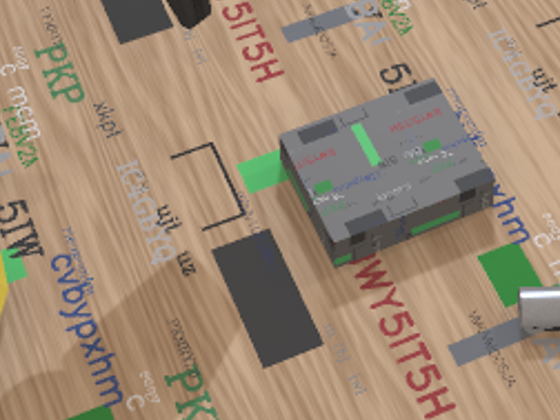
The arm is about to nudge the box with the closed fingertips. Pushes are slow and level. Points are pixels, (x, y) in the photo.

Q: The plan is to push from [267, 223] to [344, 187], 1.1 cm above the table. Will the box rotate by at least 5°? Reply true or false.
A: false
